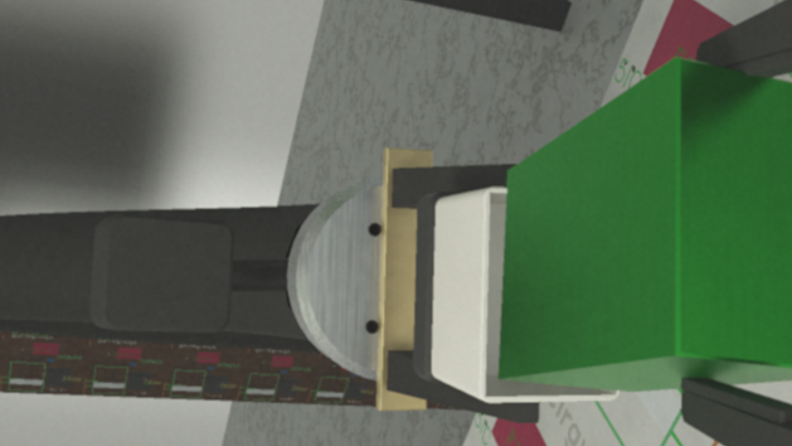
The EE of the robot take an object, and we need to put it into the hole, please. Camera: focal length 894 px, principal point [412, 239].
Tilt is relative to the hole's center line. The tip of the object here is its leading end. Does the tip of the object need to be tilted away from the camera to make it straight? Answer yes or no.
yes
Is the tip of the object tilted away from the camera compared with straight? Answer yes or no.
no
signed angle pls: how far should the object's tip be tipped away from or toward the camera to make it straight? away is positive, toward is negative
+1.6°
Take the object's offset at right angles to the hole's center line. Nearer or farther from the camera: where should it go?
farther
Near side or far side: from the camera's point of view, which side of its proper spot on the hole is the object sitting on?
Near side
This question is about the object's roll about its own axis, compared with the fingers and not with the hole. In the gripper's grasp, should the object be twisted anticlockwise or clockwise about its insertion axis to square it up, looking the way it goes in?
Anticlockwise
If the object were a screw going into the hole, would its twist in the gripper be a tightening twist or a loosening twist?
It would be a tightening twist of 5.9 degrees.
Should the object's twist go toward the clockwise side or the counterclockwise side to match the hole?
counterclockwise
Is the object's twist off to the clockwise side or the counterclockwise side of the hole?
clockwise
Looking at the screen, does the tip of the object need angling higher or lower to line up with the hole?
Higher
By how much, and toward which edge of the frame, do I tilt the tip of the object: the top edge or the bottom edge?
10.7° toward the top edge
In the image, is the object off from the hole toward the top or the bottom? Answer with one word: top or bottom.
top
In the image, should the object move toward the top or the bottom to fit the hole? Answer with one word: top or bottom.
bottom
